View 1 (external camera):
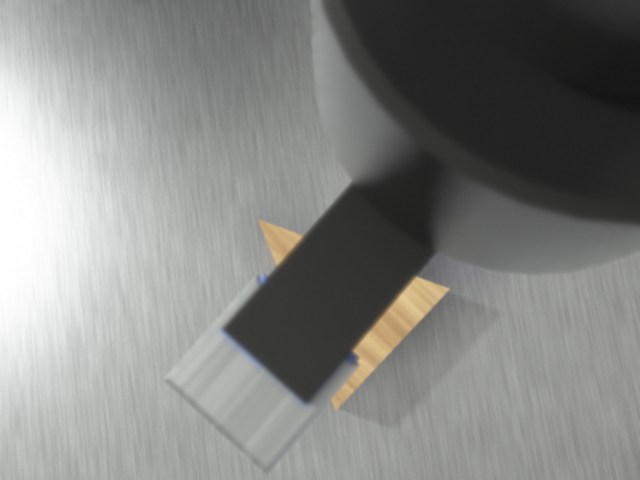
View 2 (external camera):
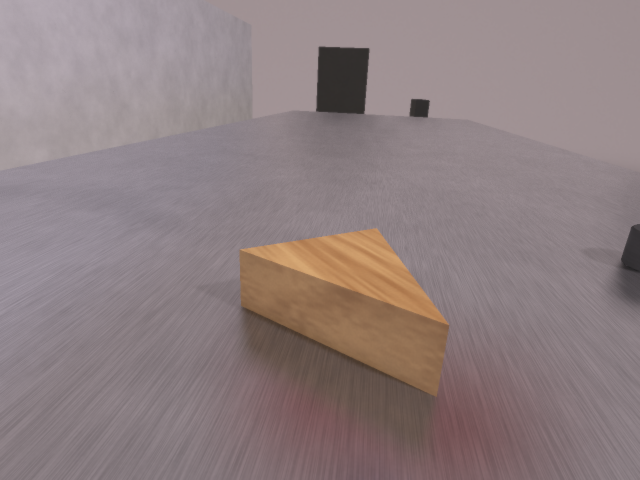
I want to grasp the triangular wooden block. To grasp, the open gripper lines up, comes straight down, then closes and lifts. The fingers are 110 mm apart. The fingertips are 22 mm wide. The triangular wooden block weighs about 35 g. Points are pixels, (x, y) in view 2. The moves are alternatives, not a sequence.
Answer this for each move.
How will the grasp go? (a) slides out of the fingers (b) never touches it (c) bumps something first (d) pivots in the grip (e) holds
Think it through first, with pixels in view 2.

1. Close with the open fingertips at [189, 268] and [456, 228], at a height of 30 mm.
Way in: clear.
Between the pads: nothing. They close 6 mm short of it.
Answer: b

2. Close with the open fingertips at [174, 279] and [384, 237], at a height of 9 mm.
Way in: clear.
Between the pads: nothing. They close 6 mm to the side of it.
Answer: b
